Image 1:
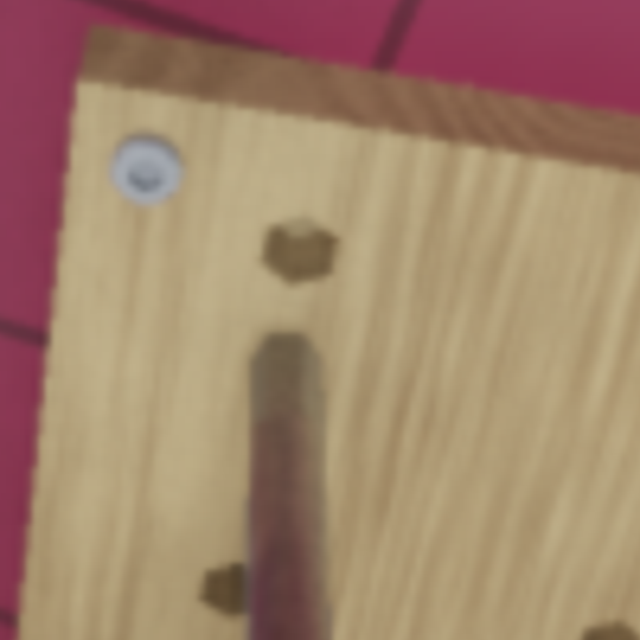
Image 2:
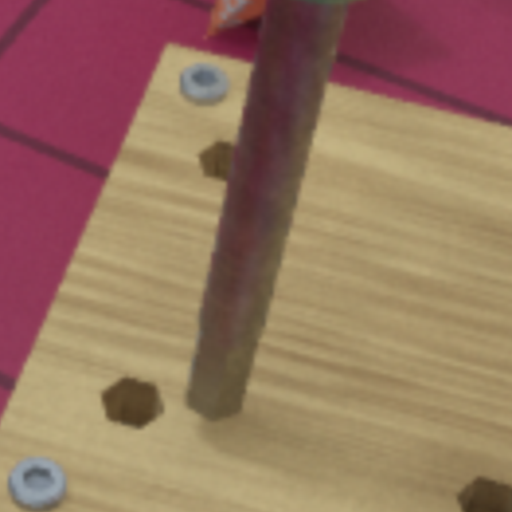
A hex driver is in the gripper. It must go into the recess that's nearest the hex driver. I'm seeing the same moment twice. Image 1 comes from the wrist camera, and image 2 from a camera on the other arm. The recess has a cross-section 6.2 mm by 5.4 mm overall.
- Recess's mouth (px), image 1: (298, 251)
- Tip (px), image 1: (286, 357)
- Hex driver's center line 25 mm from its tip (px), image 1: (289, 583)
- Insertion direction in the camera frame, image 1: [0.05, -0.73, 0.68]
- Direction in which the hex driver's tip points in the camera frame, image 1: [0.00, -0.76, 0.65]
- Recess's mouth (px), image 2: (132, 402)
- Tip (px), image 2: (212, 399)
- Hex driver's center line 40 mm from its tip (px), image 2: (297, 43)
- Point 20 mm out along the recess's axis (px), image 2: (148, 254)
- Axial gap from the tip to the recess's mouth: 3.2 mm
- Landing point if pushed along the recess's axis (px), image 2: (209, 421)
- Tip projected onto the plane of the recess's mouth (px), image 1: (287, 333)
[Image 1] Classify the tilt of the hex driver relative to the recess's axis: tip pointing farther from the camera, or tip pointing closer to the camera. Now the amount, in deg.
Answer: Closer, 2.5°
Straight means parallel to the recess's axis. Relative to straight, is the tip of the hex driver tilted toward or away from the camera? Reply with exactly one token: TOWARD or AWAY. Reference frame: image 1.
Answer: TOWARD
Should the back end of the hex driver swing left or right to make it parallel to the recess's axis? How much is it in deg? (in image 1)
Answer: Left, 2.9°
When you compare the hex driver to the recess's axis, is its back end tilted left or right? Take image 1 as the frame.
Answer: Right
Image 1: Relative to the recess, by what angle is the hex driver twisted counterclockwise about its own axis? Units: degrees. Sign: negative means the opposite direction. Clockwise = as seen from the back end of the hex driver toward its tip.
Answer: -17.9
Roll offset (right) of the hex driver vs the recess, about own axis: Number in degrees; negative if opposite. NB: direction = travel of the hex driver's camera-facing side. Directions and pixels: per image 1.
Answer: +17.9
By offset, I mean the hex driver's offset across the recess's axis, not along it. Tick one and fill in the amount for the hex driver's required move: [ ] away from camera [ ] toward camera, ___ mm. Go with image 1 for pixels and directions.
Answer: Toward camera, 7.1 mm
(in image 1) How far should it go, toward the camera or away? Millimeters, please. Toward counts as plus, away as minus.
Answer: +7.1 mm
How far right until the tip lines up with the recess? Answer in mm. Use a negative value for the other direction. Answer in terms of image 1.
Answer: +0.4
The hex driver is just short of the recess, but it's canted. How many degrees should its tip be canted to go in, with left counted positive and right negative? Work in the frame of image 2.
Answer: -2.7°
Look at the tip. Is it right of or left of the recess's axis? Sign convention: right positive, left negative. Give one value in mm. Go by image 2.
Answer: +7.1
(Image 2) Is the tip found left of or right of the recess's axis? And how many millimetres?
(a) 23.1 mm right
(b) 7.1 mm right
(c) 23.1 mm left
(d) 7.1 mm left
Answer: b
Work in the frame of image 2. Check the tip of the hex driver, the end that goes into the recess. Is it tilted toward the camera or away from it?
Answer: Toward the camera
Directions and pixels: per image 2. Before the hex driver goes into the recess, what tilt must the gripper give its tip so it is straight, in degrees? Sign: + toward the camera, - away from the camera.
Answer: -2.7°
